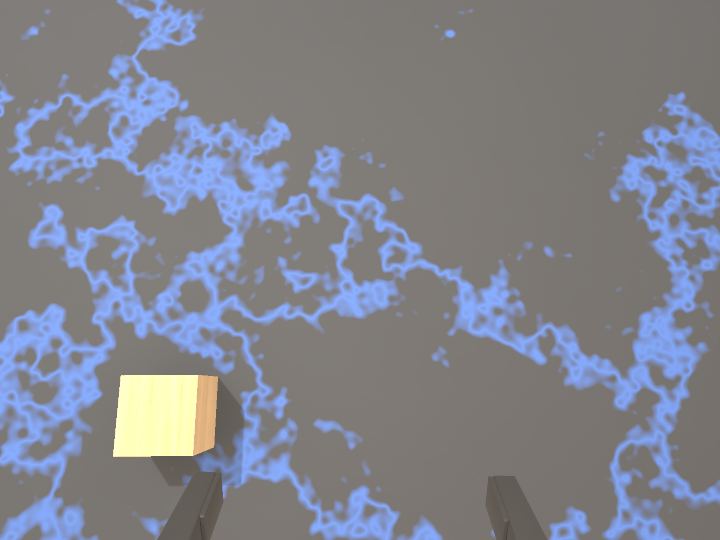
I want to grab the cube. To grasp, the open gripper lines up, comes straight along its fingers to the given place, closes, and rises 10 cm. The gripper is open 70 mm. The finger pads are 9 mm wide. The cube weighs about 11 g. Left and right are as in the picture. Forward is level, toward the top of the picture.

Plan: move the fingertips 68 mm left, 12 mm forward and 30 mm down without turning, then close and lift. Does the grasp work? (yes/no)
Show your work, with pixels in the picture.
Open fingertips: (37, 431) and (252, 434)
Their height above the table: 32 mm
Way in: clear.
Between the pads: nothing. They close 4 mm short of it.
Answer: no
